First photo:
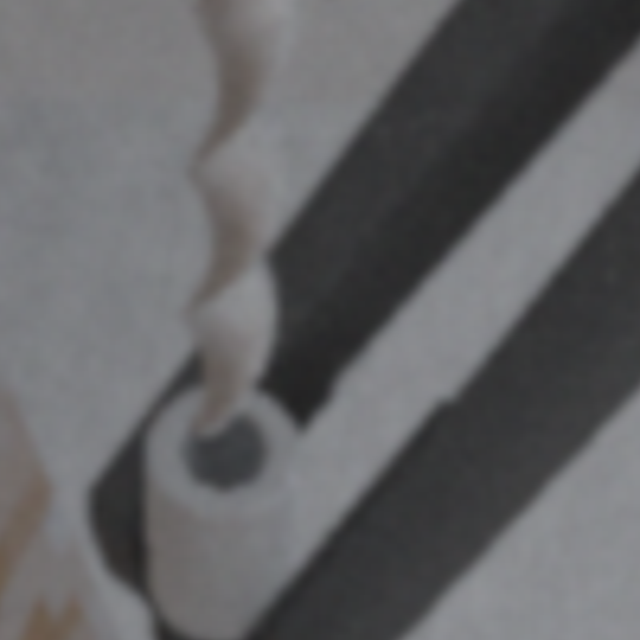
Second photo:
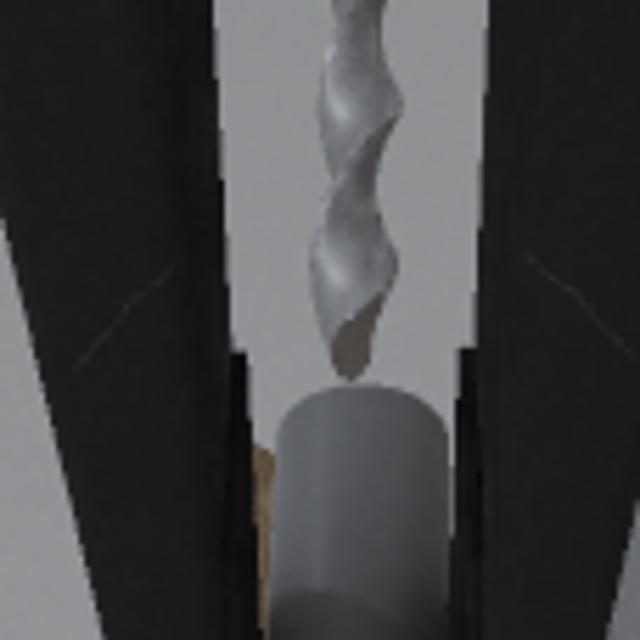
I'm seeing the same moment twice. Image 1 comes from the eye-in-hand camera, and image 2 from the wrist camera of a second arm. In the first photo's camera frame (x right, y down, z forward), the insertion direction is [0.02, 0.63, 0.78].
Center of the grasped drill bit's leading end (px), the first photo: [222, 403]
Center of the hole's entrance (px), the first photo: [222, 448]
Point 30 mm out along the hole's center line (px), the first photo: [227, 218]
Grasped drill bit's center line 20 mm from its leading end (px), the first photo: [232, 236]
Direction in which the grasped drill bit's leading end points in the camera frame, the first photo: [0.00, 0.65, 0.76]
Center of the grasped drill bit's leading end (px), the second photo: [351, 350]
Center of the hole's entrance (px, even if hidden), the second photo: [362, 440]
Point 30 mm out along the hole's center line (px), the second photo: [370, 126]
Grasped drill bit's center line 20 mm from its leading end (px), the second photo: [359, 139]
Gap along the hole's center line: 9.3 mm
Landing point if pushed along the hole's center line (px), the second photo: [348, 453]
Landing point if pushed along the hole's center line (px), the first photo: [221, 467]
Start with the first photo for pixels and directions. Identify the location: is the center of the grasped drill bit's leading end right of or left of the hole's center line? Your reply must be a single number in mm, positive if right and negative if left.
-0.1
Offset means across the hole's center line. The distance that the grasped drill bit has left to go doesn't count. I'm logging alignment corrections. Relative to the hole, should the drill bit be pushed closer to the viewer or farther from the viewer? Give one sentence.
It should be pushed farther from the viewer.
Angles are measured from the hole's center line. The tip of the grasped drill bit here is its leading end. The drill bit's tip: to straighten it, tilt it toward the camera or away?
Away, by 2°.
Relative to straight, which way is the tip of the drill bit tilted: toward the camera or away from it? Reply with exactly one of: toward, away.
toward
